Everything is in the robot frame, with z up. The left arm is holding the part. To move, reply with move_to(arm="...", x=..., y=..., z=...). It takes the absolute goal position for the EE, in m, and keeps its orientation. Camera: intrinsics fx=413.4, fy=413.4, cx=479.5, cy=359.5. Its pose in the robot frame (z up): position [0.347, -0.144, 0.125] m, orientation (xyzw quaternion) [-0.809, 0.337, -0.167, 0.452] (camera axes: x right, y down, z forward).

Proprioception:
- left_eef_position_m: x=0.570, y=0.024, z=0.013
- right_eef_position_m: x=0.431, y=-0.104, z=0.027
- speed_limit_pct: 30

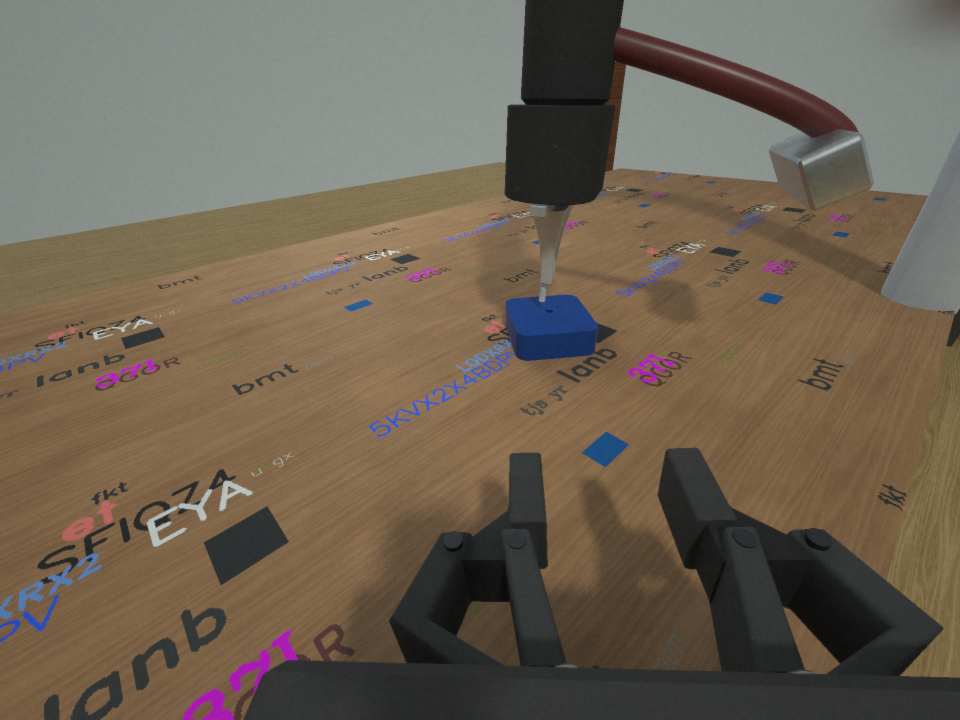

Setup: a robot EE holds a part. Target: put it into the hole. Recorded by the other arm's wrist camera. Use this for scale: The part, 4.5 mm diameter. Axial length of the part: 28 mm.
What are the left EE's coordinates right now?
x=0.570, y=0.024, z=0.013

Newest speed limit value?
30%
